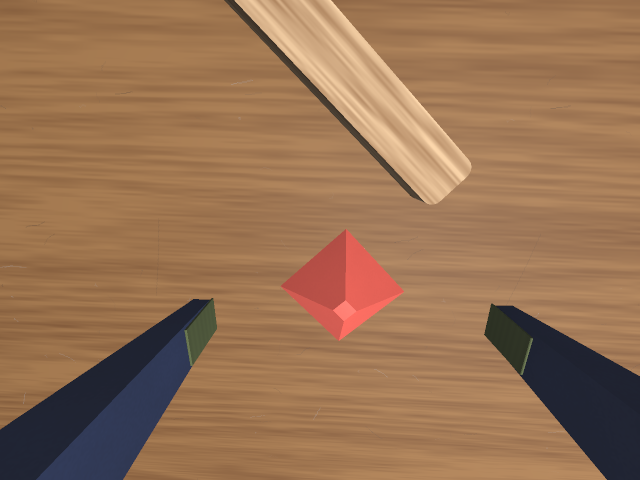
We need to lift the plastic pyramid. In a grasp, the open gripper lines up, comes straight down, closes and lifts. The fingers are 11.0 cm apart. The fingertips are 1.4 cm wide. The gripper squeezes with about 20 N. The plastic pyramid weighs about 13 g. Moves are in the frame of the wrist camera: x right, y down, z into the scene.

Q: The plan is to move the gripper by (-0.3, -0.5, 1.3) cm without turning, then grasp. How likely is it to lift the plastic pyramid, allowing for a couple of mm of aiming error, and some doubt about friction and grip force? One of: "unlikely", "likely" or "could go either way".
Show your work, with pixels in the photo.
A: Open fingertips: (220, 293) and (462, 298)
Their height above the table: 0.9 cm
Way in: clear.
The fingers overlap it by 1.0 cm from their tips.
They meet a corner or a slope.
That's too steep for friction to hold.
Answer: unlikely
